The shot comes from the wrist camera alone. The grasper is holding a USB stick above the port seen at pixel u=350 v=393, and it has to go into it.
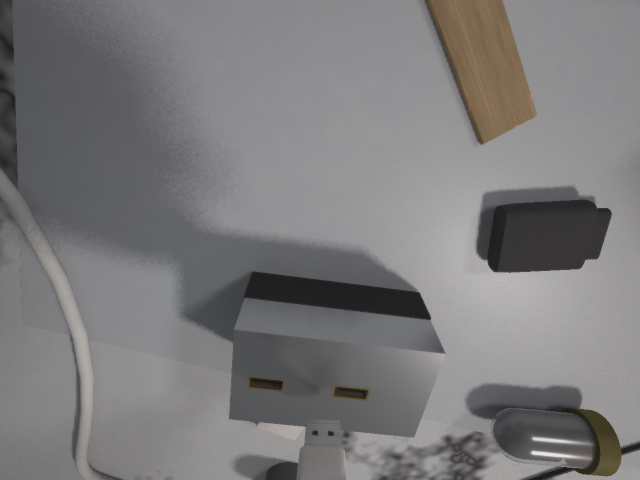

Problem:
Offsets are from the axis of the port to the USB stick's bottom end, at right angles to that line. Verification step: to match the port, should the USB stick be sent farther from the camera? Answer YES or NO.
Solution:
NO
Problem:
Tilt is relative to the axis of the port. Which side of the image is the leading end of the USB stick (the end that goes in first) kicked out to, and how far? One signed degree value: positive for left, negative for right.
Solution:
-2°
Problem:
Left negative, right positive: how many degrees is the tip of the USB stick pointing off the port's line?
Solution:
2°
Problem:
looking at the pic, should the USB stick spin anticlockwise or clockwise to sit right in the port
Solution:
clockwise
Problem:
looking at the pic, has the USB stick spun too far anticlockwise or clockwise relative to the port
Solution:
anticlockwise
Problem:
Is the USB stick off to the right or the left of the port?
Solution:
It's off to the left.
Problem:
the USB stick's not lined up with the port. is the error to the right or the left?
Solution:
to the left
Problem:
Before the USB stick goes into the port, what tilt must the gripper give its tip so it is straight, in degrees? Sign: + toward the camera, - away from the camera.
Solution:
+6°
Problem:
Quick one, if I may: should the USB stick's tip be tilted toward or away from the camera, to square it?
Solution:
Toward
